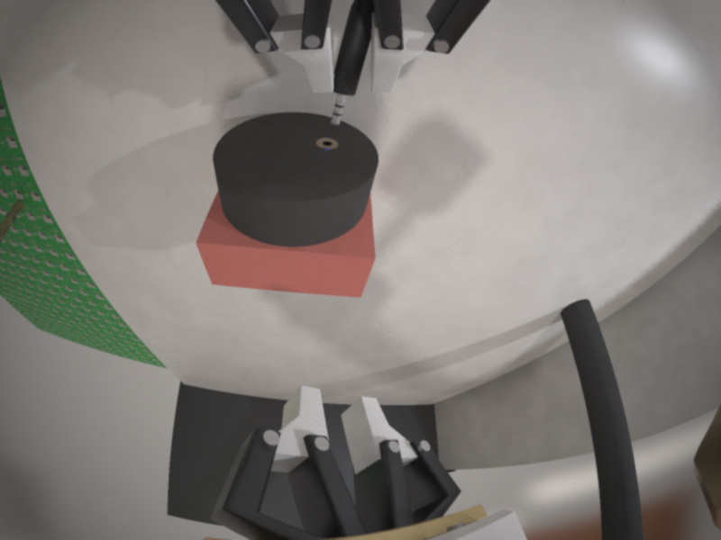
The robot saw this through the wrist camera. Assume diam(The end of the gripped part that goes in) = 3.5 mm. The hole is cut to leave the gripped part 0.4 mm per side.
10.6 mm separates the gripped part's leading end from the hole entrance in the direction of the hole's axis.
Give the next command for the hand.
Tilt the gripped part's back end 4° to the left and 6° nearer to the camera, pivoting on its tip. Move the gripped part 2 mm to the left and 1 mm further from the camera. Then guide it straight in.
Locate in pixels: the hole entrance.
(327, 143)
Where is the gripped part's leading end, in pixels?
(334, 123)
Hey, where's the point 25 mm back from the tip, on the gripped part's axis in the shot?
(349, 65)
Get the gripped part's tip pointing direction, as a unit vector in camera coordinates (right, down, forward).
[-0.24, 0.65, 0.72]
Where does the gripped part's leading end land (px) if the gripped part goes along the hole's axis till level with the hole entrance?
(331, 145)
